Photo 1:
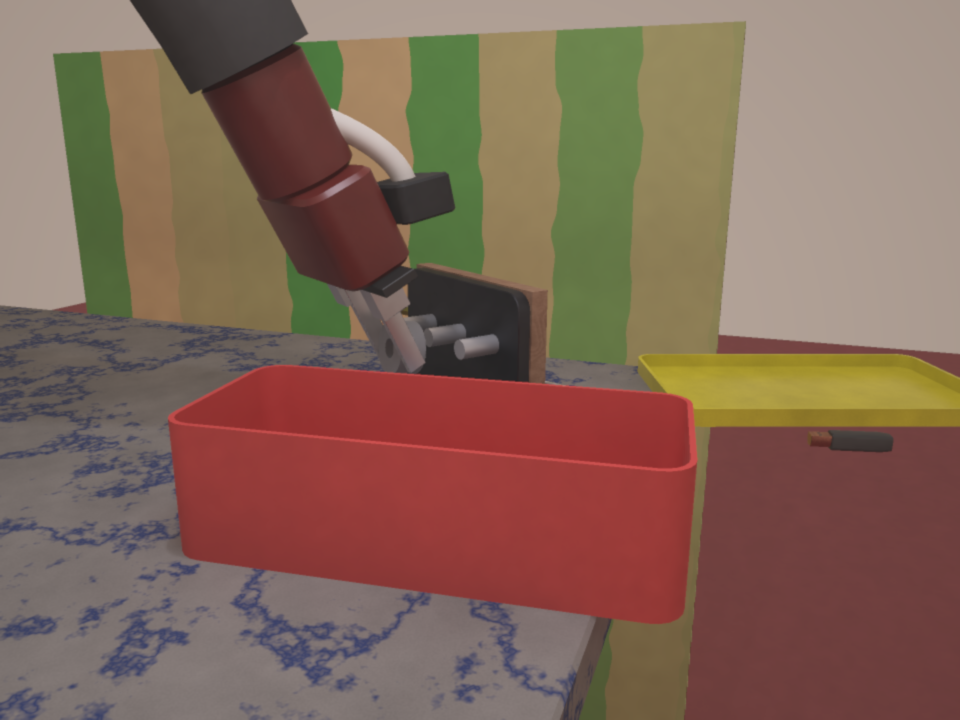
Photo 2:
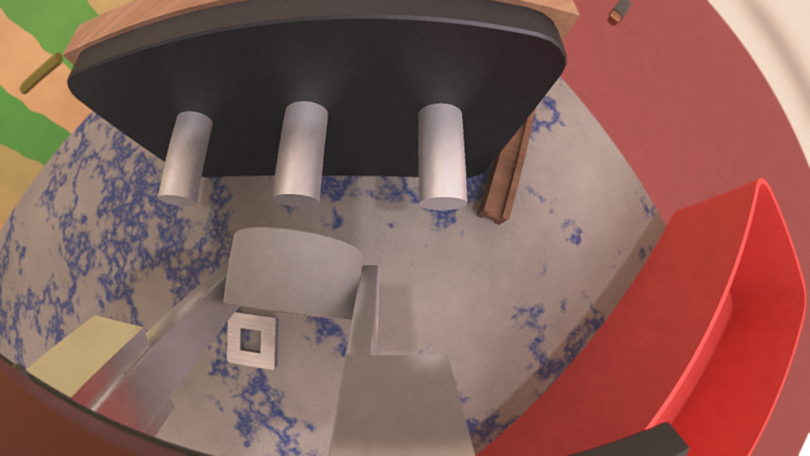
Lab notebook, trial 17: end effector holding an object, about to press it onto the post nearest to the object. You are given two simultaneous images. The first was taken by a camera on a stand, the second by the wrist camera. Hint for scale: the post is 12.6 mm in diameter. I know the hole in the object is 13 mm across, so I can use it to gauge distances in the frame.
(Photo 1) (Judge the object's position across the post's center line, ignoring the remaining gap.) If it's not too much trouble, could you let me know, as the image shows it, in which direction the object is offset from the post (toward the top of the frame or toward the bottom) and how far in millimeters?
Toward the bottom of the frame, 5 mm
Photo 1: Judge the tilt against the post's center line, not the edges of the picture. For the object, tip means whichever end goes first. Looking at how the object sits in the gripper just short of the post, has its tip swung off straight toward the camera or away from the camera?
Its tip has swung 2° toward the camera.
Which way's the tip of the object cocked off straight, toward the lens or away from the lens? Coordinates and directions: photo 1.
Toward
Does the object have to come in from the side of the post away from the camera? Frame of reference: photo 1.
Yes
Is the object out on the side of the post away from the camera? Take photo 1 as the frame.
Yes
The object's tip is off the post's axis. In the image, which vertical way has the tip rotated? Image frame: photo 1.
Down
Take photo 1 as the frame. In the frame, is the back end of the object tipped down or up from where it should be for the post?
up
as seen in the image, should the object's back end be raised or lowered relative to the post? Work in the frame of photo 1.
it should be lowered.
